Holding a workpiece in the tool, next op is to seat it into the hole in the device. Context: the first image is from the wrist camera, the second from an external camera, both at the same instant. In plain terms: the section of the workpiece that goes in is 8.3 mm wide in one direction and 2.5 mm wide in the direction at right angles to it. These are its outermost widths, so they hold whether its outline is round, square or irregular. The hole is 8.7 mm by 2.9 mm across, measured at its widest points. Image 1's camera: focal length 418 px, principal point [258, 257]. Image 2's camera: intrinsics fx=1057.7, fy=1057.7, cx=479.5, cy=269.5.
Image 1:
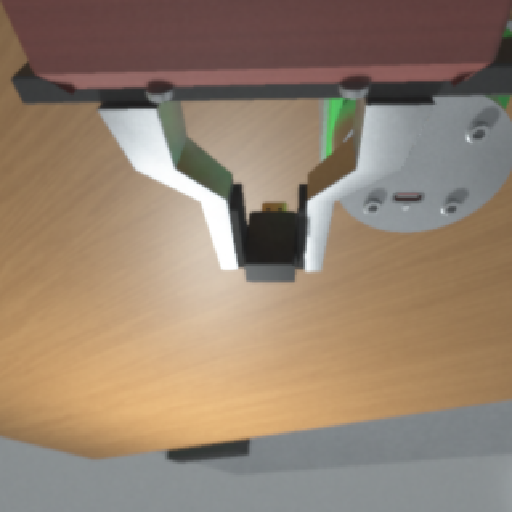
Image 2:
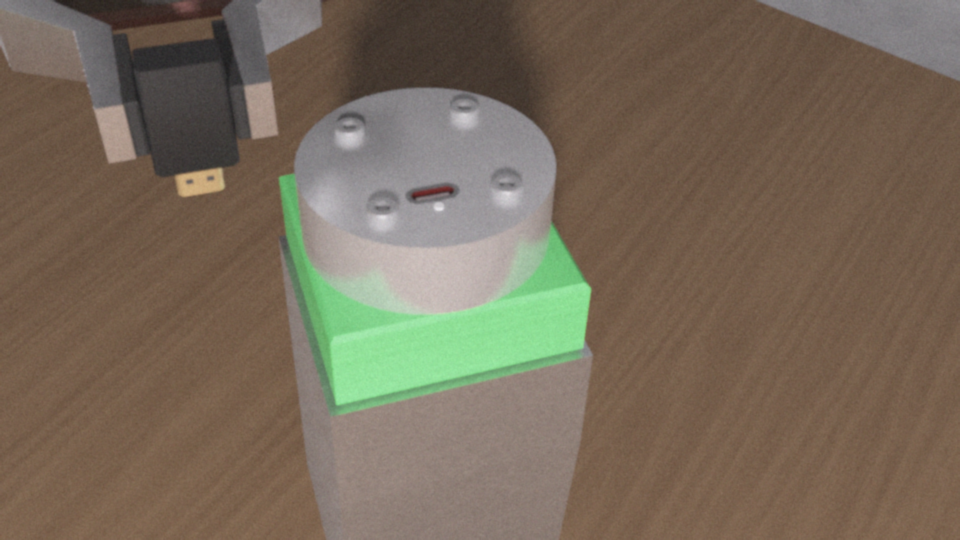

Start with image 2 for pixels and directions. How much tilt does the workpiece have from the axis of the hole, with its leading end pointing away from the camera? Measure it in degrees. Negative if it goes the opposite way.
-0.1
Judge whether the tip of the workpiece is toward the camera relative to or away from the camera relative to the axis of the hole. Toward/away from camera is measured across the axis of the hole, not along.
Toward
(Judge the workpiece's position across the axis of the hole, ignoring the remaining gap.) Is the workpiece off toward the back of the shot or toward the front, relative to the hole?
Toward the front
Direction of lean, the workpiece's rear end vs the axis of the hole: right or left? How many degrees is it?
0.5° right
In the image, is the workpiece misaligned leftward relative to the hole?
Yes
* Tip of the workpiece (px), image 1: [274, 204]
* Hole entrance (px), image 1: [407, 197]
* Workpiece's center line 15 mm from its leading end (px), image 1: [272, 238]
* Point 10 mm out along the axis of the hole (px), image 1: [412, 218]
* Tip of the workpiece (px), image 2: [201, 190]
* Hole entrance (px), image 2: [432, 193]
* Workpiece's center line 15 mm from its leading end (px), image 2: [189, 121]
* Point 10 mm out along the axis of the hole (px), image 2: [432, 151]
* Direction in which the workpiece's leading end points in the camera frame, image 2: [-0.03, 0.73, 0.68]
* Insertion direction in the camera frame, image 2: [-0.03, 0.73, 0.68]
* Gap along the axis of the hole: 8 mm
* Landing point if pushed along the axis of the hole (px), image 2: [208, 223]
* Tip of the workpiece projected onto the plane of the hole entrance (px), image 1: [276, 189]
